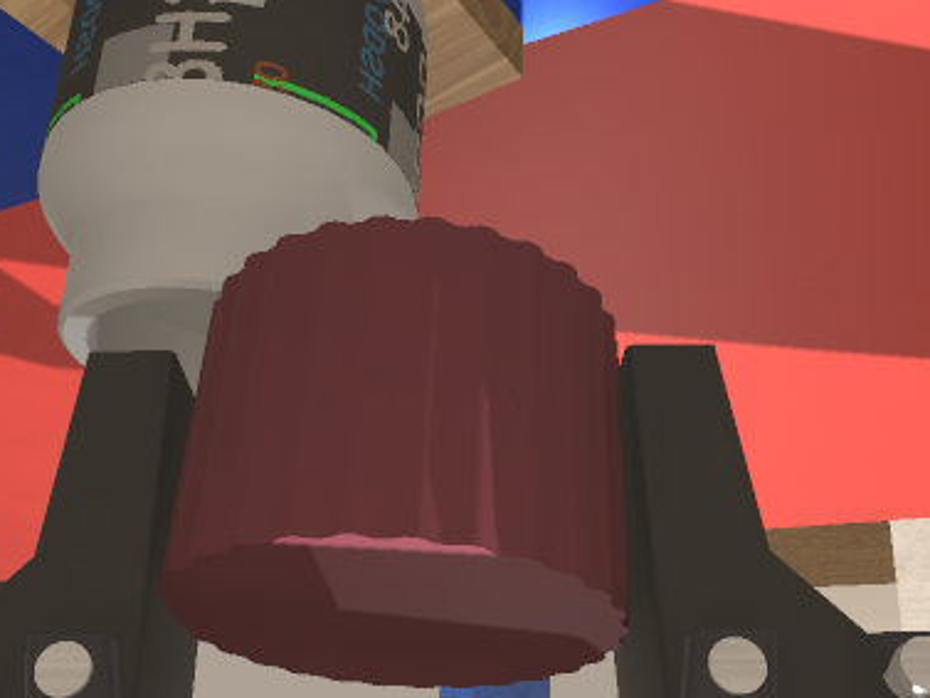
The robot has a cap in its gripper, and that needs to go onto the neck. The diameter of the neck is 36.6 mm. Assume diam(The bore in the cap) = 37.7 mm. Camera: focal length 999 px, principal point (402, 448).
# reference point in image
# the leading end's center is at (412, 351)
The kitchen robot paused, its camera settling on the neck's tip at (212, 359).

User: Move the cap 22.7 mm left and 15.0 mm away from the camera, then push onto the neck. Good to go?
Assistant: Not yet. Swing the cap's rear end 8° away from the camera, pivoting on its leading end. Then make that move, and push it straight on.
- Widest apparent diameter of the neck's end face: 295 px
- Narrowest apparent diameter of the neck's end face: 120 px
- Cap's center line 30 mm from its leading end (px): (393, 614)
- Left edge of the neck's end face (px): (65, 343)
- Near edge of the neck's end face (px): (205, 289)
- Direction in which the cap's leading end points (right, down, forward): [0.07, -0.88, 0.47]
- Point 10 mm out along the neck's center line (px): (202, 436)
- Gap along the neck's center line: 3.2 mm
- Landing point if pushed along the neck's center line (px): (414, 324)
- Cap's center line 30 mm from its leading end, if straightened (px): (395, 625)
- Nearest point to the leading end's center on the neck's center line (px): (209, 383)
